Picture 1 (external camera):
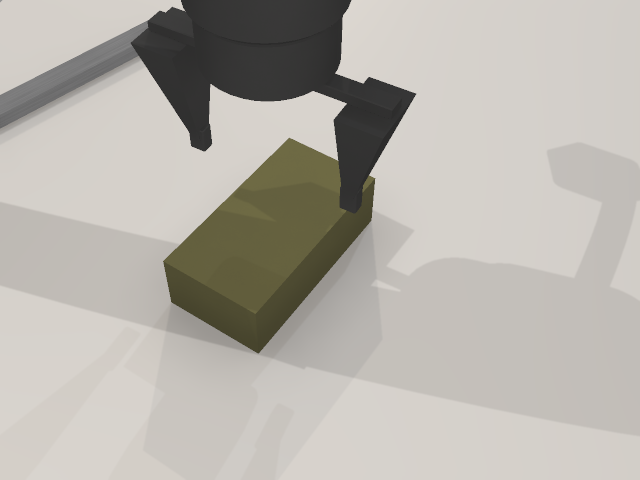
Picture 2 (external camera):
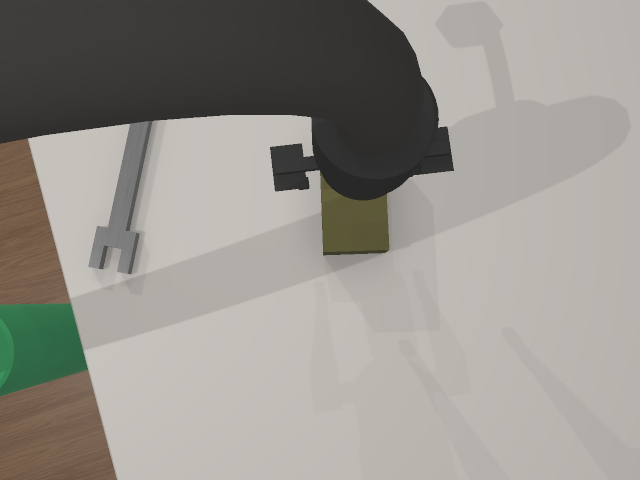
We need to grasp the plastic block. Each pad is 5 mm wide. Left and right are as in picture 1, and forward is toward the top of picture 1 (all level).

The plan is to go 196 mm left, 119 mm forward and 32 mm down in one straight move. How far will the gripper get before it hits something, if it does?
All the way
